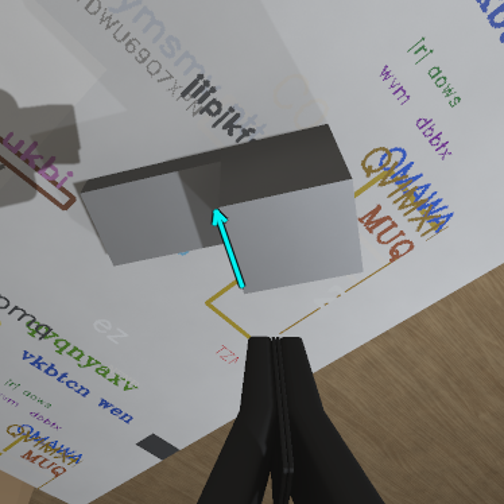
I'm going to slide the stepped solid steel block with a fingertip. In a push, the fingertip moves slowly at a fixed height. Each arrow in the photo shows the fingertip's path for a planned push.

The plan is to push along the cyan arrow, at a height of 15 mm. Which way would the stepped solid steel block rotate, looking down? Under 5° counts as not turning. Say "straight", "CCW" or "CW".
CW
